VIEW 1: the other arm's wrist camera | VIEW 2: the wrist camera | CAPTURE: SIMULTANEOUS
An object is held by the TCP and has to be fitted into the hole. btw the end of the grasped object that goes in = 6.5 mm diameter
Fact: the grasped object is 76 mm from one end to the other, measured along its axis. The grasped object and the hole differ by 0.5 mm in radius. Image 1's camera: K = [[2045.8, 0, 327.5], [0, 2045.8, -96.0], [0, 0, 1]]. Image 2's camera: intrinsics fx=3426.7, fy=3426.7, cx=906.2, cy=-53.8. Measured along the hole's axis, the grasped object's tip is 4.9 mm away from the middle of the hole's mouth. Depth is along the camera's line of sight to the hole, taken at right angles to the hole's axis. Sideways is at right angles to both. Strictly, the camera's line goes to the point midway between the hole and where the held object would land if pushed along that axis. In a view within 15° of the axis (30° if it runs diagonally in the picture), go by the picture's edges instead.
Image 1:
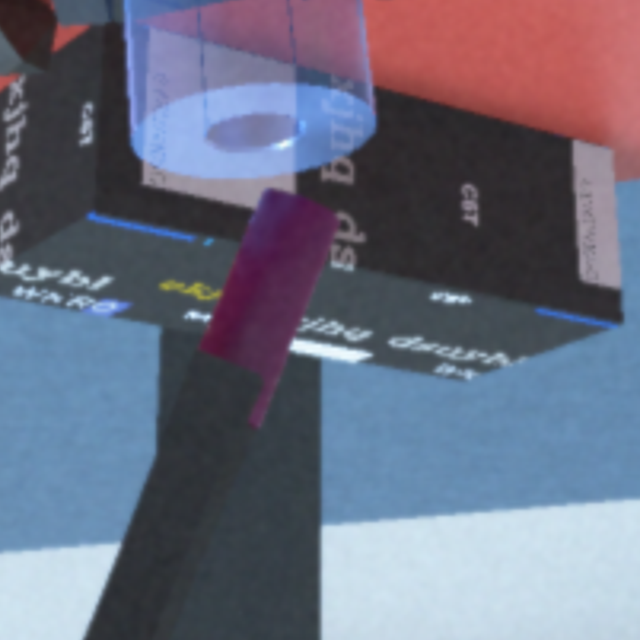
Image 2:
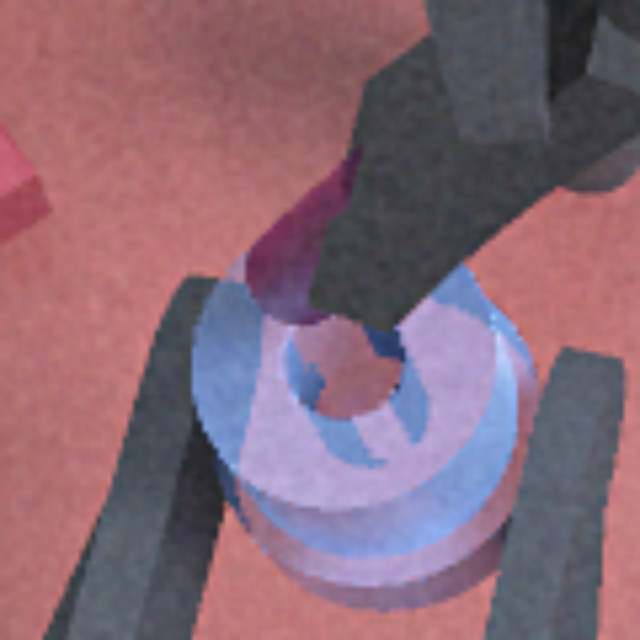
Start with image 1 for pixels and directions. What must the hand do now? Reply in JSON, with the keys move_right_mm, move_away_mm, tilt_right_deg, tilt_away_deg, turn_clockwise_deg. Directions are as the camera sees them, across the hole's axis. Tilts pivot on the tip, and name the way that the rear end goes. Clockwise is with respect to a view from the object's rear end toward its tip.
{"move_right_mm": -3.2, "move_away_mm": -3.3, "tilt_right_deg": 27, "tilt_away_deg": -9, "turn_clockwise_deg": 0}
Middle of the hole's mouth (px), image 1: [254, 133]
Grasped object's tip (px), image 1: [302, 204]
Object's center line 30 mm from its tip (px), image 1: [149, 585]
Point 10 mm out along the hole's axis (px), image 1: [265, 258]
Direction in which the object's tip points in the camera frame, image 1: [0.37, -0.88, 0.31]
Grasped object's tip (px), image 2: [294, 276]
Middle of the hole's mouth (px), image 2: [343, 358]
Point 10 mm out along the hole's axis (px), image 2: [320, 314]
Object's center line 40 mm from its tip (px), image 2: [562, 47]
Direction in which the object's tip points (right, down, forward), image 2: [-0.49, 0.37, 0.79]
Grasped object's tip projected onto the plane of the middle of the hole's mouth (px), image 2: [306, 298]
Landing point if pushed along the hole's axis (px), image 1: [296, 145]
